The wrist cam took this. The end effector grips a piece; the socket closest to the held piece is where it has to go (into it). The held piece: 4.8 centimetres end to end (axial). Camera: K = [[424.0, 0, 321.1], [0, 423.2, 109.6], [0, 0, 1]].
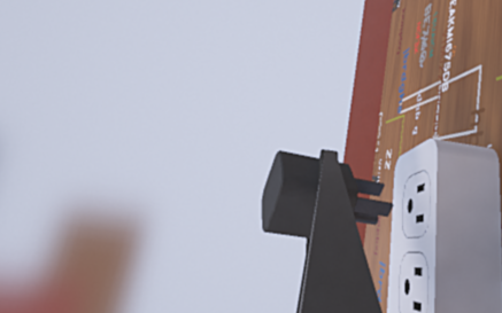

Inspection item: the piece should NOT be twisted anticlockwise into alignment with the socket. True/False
True

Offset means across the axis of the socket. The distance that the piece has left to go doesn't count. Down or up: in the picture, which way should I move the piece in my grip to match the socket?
up

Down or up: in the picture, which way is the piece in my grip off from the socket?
down

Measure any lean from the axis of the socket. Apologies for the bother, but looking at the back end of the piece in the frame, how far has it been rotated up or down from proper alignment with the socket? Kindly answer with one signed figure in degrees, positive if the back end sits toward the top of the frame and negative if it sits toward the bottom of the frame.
+2°

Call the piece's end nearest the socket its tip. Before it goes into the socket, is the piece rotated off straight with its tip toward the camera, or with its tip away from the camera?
It's rotated with its tip away from the camera.
